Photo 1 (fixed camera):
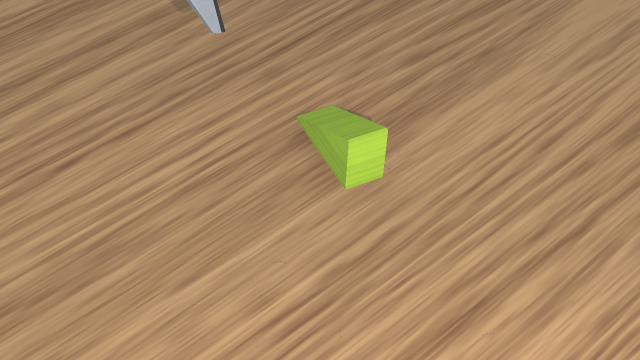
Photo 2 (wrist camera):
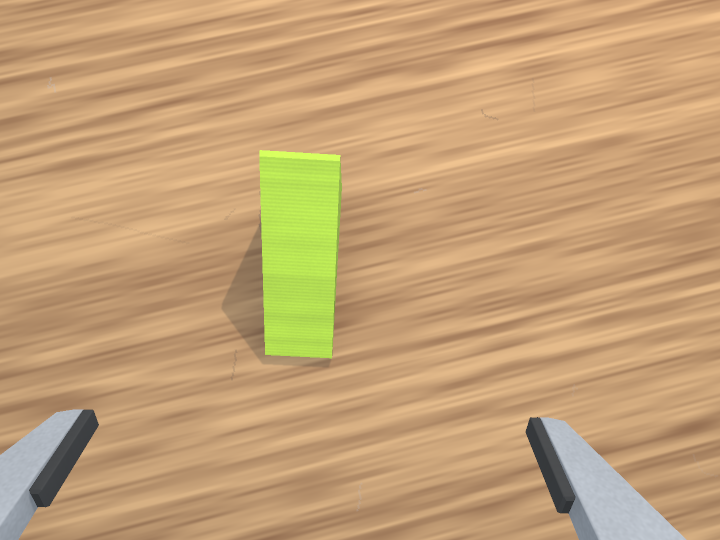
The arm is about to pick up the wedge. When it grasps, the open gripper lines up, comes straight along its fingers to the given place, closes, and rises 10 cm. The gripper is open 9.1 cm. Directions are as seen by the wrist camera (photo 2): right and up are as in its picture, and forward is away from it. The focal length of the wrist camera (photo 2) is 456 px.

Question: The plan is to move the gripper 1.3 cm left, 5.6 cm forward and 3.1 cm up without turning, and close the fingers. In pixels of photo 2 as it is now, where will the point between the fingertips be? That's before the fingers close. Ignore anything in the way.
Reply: (293, 273)

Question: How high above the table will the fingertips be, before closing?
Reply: 2.7 cm

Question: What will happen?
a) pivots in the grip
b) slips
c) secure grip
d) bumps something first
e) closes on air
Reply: e
